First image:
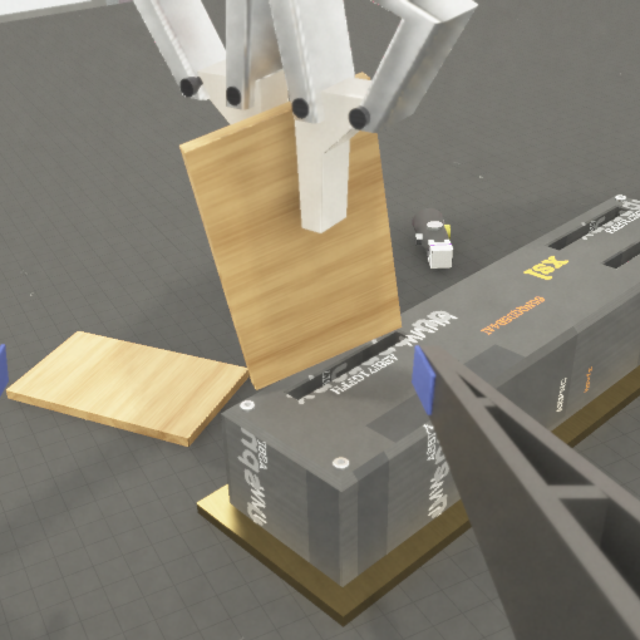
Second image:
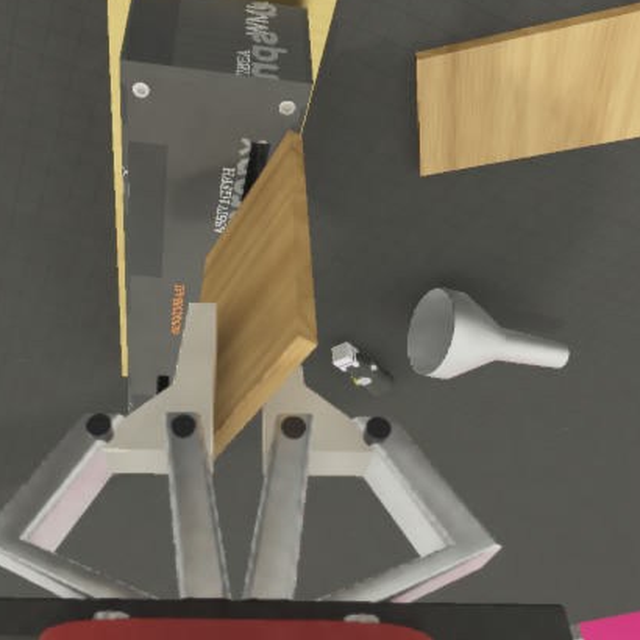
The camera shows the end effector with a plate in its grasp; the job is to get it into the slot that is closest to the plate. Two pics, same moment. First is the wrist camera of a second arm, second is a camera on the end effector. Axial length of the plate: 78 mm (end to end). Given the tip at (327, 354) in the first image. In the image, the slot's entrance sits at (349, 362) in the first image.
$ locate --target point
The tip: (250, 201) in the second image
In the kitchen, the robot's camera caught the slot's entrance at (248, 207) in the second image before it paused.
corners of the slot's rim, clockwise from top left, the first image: (286, 391), (396, 329), (408, 335), (298, 398)
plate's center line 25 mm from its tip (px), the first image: (313, 289)
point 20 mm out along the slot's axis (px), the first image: (349, 303)
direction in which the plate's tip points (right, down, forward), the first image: [0.22, 0.69, 0.69]
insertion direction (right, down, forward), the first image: [0.07, 0.84, 0.54]
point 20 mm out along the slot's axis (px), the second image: (248, 260)
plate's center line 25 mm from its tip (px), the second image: (247, 253)
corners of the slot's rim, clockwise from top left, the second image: (251, 143), (270, 145), (245, 260), (230, 258)
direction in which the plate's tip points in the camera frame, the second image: [0.04, -0.67, 0.74]
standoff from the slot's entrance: 0.78 cm
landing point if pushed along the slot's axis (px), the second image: (250, 181)
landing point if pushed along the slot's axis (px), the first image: (327, 377)
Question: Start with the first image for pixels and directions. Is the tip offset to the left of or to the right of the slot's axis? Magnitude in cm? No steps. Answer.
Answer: 0.65 cm left
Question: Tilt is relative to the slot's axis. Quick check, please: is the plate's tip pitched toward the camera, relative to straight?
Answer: No
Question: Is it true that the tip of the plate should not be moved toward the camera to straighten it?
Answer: No
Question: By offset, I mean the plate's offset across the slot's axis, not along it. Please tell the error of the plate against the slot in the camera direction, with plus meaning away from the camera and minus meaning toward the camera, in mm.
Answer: -8.0 mm
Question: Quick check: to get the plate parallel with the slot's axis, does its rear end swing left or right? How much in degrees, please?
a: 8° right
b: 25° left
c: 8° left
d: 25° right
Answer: a
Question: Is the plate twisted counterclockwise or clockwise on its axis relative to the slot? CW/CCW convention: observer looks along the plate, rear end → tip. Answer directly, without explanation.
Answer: clockwise
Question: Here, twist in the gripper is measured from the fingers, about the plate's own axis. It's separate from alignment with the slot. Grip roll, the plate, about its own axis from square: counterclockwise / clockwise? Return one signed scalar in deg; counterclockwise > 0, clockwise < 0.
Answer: -29
